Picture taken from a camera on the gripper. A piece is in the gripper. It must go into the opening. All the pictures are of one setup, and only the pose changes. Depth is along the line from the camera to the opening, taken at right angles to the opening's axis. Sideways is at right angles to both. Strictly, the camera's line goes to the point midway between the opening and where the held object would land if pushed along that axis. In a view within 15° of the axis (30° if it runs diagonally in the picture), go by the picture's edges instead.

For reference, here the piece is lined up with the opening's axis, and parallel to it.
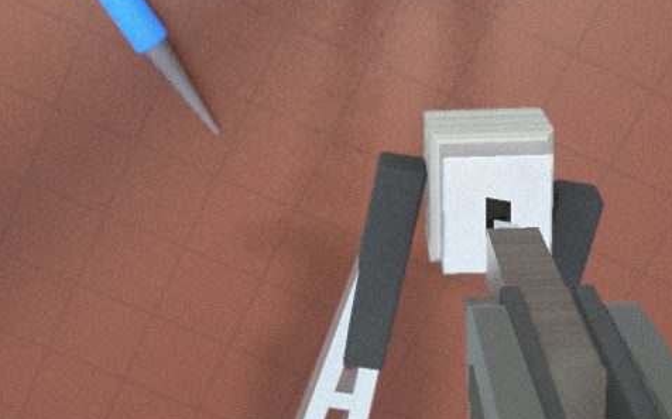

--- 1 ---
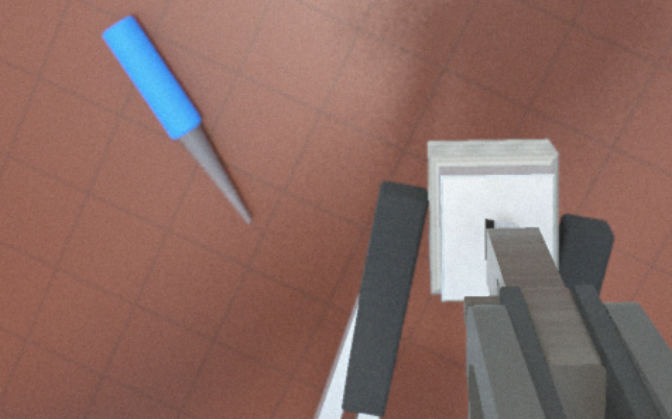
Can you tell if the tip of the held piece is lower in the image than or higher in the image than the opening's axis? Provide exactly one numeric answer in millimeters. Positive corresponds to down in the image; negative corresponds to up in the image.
0

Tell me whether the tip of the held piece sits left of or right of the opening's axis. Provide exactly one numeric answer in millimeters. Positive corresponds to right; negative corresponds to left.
1

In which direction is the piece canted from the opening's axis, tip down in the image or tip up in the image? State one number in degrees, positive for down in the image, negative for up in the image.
-7

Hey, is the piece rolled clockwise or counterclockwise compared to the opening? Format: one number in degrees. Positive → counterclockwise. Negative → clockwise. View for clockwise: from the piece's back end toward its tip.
0

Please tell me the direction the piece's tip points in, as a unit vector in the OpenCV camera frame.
[0.03, -0.28, 0.96]

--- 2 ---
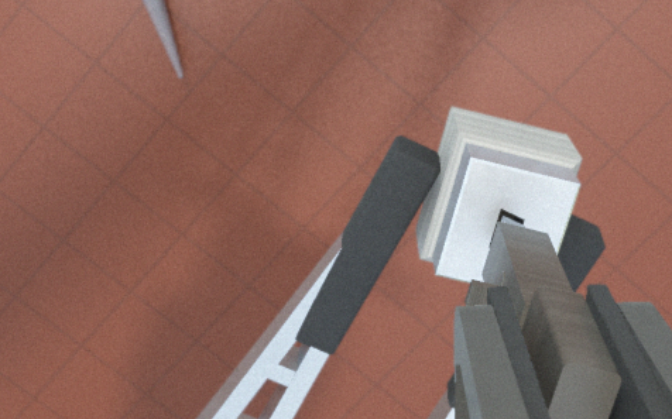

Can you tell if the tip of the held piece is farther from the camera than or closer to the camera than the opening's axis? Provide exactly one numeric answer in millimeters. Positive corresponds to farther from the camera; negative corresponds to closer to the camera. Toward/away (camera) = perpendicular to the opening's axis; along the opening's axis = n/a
0

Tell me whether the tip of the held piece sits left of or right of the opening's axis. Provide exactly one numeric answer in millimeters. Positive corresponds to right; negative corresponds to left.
0

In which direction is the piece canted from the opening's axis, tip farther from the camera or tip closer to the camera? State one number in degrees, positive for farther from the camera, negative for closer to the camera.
0

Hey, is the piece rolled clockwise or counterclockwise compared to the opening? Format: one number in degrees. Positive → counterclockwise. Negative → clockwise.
0

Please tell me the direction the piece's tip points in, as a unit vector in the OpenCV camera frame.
[0.04, -0.29, 0.96]

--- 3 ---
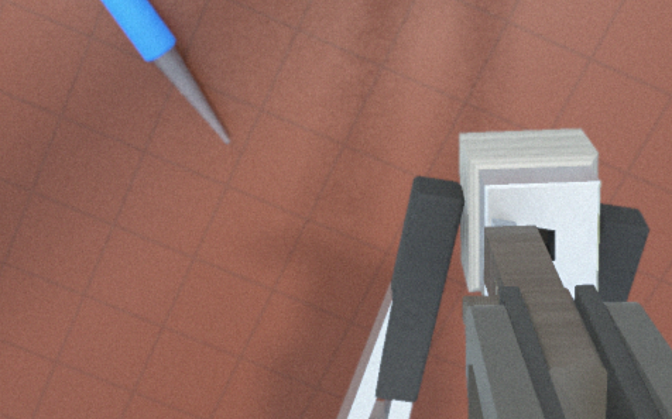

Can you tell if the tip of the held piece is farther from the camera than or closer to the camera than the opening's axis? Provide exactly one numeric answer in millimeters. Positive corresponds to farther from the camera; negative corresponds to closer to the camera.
-4

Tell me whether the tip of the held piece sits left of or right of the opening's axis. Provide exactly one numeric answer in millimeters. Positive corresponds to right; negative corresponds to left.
-5

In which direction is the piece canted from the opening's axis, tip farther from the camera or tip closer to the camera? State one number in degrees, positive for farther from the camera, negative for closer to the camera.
-1

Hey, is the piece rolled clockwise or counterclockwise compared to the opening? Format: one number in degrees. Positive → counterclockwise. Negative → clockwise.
0

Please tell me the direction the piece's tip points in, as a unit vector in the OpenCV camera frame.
[0.02, -0.29, 0.96]

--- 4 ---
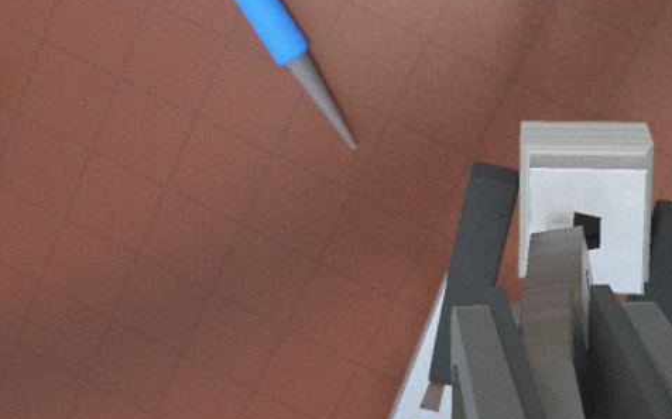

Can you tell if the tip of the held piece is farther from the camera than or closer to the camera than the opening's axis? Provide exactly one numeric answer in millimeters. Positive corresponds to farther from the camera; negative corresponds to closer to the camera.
0

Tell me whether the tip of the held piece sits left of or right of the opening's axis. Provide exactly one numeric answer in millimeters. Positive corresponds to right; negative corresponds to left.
-4

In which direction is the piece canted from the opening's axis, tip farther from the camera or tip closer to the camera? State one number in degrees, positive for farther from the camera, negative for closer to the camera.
-1

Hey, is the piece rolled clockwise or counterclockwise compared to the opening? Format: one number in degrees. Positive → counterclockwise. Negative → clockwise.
12

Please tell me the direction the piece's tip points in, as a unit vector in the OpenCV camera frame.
[0.22, -0.28, 0.94]
